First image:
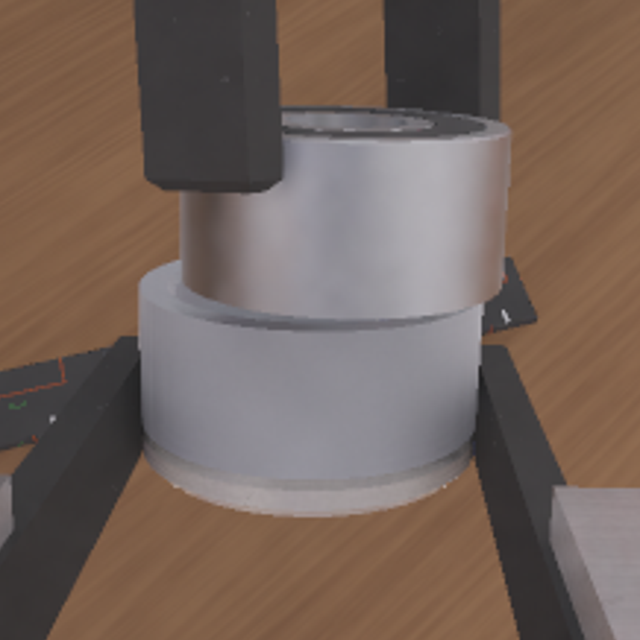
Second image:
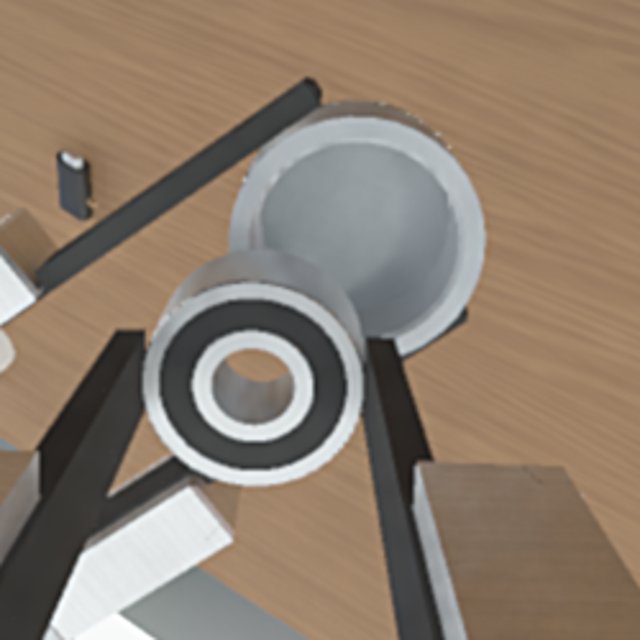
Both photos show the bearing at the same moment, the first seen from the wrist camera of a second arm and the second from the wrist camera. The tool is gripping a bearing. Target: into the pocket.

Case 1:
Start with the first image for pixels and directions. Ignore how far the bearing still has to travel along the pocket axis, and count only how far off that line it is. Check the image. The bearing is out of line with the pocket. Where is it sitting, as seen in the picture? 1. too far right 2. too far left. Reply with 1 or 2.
1

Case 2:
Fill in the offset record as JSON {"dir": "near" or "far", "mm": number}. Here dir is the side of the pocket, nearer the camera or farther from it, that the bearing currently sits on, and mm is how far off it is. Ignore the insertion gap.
{"dir": "near", "mm": 23.6}

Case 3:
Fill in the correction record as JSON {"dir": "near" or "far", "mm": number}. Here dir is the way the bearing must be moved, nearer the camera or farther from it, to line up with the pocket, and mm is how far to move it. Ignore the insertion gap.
{"dir": "far", "mm": 23.6}

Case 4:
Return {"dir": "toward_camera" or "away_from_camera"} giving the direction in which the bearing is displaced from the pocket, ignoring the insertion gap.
{"dir": "toward_camera"}
